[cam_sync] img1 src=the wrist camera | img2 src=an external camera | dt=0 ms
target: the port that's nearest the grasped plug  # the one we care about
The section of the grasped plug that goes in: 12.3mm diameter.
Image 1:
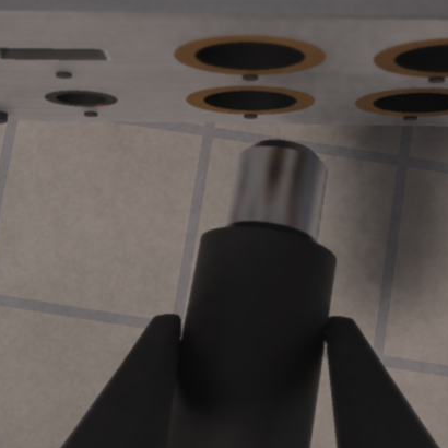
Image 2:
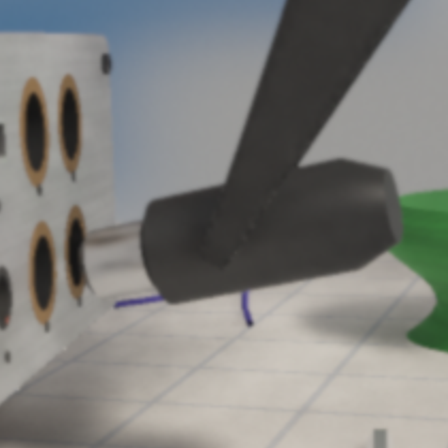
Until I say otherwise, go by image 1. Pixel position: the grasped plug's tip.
(284, 152)
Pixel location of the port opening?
(250, 100)
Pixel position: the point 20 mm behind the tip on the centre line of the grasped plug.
(260, 295)
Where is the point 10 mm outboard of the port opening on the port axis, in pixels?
(249, 173)
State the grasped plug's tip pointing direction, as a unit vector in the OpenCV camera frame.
[0.16, -0.91, 0.39]
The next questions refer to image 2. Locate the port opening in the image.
(43, 273)
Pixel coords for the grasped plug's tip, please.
(90, 267)
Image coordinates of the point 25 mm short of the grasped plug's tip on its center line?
(225, 239)
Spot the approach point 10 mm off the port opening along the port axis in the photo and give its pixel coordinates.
(100, 273)
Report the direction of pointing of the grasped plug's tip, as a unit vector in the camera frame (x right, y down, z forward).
[-0.91, 0.12, 0.39]
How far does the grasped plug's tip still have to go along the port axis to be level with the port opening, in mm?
7.2 mm
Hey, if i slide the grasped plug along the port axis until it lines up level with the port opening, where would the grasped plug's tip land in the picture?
(50, 267)
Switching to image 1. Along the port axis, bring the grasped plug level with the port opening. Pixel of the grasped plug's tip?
(285, 100)
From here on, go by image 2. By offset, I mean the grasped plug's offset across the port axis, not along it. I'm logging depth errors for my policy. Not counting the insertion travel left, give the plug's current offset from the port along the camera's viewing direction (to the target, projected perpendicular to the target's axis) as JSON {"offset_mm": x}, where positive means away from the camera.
{"offset_mm": 4.6}
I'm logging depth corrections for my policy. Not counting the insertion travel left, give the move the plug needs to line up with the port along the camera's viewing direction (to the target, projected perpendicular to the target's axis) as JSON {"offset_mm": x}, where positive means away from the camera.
{"offset_mm": -4.6}
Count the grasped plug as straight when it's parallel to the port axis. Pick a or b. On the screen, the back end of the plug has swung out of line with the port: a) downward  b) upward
b
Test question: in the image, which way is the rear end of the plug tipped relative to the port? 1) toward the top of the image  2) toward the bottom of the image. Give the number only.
1
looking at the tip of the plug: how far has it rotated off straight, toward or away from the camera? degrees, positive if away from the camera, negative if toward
+10.7°
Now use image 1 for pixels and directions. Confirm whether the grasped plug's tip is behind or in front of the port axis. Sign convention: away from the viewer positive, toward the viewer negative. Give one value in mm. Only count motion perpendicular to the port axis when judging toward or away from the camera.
-0.1
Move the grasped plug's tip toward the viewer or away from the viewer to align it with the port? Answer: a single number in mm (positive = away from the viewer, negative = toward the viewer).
0.1
